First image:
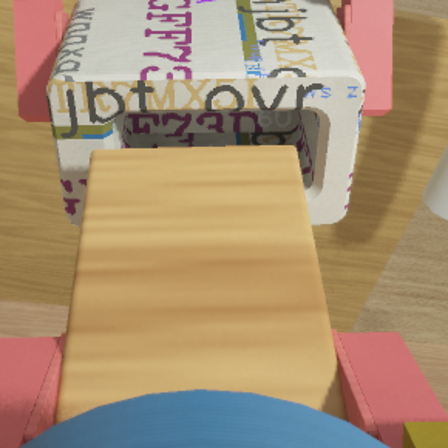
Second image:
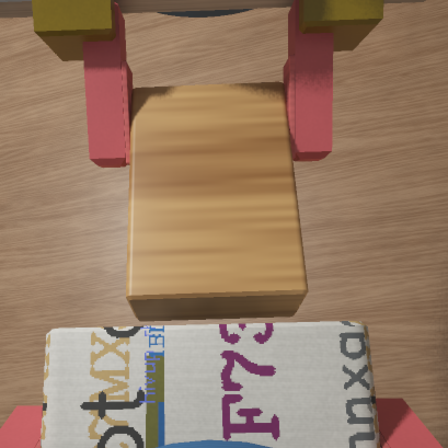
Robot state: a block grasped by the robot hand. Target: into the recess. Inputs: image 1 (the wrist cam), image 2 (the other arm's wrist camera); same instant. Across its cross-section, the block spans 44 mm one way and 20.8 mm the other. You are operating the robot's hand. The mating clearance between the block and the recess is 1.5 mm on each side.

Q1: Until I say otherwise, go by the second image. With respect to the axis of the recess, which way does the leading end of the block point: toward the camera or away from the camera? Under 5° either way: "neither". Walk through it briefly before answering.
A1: Leading end at (216, 308)
50 mm back along its center line: (209, 147)
If it were straight, that would be at (210, 134)
The difference has a component of 11.6 px away from the camera
At about 1.78 px/mm, that's 11.6 / 1.78 = 6.5 mm
Its rear end leans asin(6.5 / 50) = 7° that way, so its leading end points toward the camera
=> Toward
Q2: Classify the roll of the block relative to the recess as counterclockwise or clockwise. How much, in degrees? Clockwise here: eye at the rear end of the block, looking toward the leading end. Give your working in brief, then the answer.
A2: Across its leading end, its midline runs from (134, 311) to (298, 306)
Matched to the recess, that would run from (134, 311) to (298, 306)
So it's rolled about 0°
=> 0°
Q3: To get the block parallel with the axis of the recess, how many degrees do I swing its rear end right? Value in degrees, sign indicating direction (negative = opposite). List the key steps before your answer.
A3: Leading end at (216, 308)
50 mm back along its center line: (209, 147)
If it were straight, that would be at (210, 134)
The difference has a component of 1.3 px left
At about 3.46 px/mm, that's 1.3 / 3.46 = 0.4 mm
Its rear end leans asin(0.4 / 50) = 0° that way
=> 0
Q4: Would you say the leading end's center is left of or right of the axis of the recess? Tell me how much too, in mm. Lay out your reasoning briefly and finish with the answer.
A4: Leading end at (216, 308), recess at (196, 336)
Gap along the axis ≈ 7.0 mm
Pushed straight in, it lands at (217, 336)
Its miss has a component of 20.4 px right
Scale that way ≈ 3.93 px/mm
Offset = 20.4 / 3.93 = 5.2 mm
=> Right, 5.2 mm
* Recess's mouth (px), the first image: (216, 159)
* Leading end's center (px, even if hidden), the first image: (193, 178)
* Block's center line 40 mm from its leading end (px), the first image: (198, 338)
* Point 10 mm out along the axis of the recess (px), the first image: (217, 186)
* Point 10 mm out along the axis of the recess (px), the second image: (196, 297)
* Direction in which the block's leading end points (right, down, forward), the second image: [0.02, 0.93, -0.36]
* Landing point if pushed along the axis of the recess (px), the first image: (193, 159)
